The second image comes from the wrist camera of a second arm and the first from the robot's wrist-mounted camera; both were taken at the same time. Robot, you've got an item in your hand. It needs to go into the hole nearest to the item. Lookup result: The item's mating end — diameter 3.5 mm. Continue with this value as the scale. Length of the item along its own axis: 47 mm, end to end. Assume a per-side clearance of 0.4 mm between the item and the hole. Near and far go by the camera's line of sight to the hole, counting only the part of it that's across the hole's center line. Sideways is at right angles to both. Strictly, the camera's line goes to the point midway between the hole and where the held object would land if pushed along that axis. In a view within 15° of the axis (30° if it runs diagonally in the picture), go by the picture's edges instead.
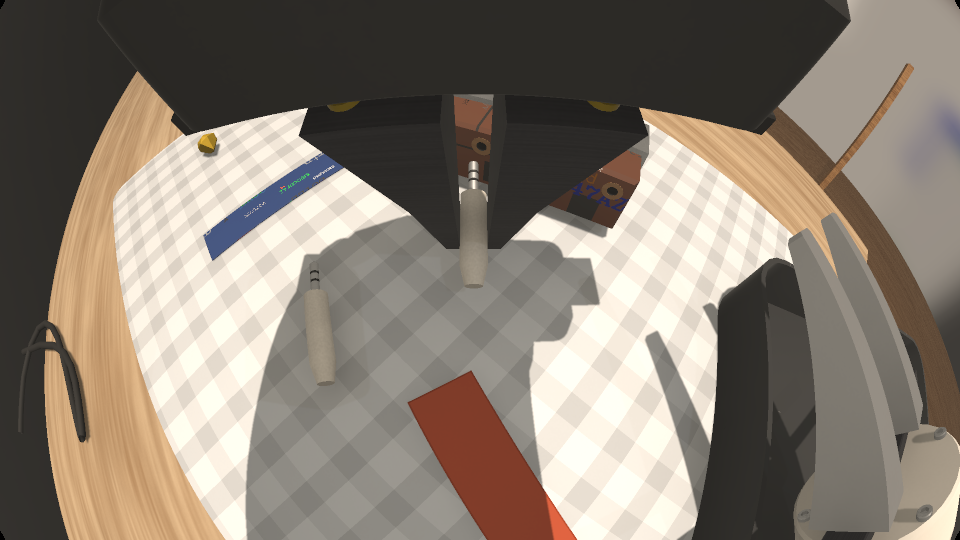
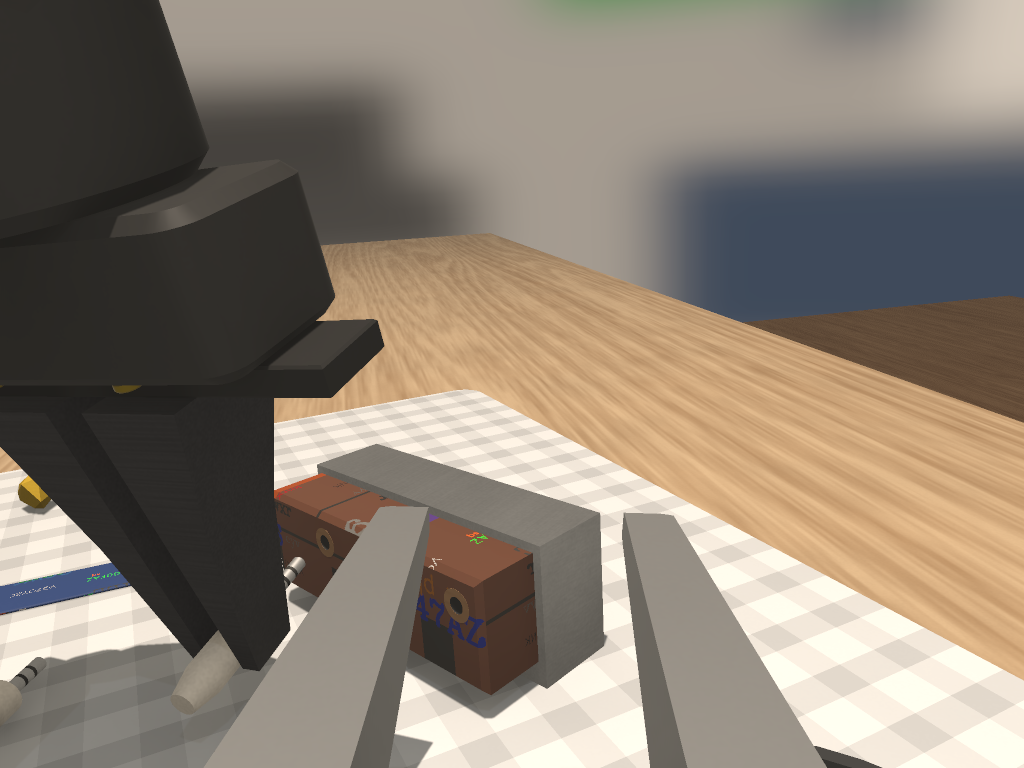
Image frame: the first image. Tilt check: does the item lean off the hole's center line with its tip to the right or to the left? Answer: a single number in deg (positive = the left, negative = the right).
26
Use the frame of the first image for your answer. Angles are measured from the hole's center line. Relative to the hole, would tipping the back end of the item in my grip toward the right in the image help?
No
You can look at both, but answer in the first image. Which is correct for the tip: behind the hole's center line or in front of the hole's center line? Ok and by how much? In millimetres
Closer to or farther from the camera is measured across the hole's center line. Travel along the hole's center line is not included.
Behind, 1.9 mm
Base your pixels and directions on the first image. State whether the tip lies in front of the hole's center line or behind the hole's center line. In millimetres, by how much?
Behind, 1.9 mm
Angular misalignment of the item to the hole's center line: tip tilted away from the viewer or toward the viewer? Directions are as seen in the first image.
Toward
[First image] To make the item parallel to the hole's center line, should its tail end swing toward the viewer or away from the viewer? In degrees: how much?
Toward, 5°
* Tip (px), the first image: (473, 162)
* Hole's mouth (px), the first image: (481, 146)
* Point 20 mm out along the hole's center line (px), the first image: (460, 179)
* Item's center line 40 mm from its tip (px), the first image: (473, 266)
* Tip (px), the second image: (300, 560)
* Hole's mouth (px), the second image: (325, 542)
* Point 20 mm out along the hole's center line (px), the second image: (257, 571)
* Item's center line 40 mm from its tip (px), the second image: (202, 680)
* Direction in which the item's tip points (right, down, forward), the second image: [0.32, -0.48, 0.82]
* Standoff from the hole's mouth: 7.8 mm
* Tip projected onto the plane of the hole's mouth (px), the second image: (325, 549)
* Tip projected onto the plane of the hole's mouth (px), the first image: (481, 150)
